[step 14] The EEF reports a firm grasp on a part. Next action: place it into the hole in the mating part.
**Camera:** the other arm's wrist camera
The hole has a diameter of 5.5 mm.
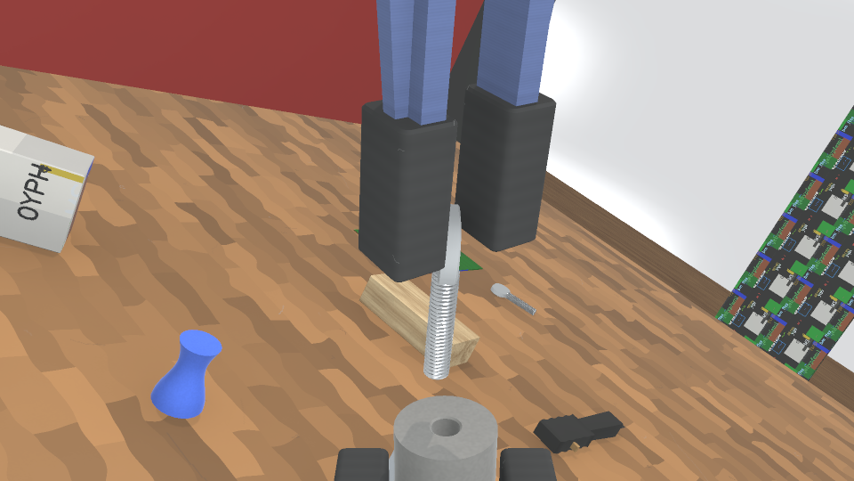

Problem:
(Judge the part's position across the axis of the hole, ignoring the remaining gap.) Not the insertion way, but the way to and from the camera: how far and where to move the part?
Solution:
3.9 mm closer to the camera
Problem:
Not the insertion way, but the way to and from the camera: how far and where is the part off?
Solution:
3.9 mm too far from the camera
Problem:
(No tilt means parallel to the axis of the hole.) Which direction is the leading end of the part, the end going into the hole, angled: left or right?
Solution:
left
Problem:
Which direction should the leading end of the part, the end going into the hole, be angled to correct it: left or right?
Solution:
right
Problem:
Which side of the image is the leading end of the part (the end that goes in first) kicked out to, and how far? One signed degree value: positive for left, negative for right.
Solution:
4.3°
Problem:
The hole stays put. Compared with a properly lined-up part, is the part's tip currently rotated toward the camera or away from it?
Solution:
The tip is rotated 4.4° away from the camera.
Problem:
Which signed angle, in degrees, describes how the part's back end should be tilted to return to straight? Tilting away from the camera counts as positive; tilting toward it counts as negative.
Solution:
+4.4°
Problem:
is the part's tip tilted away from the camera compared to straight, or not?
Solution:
yes
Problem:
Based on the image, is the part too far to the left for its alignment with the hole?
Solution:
Yes
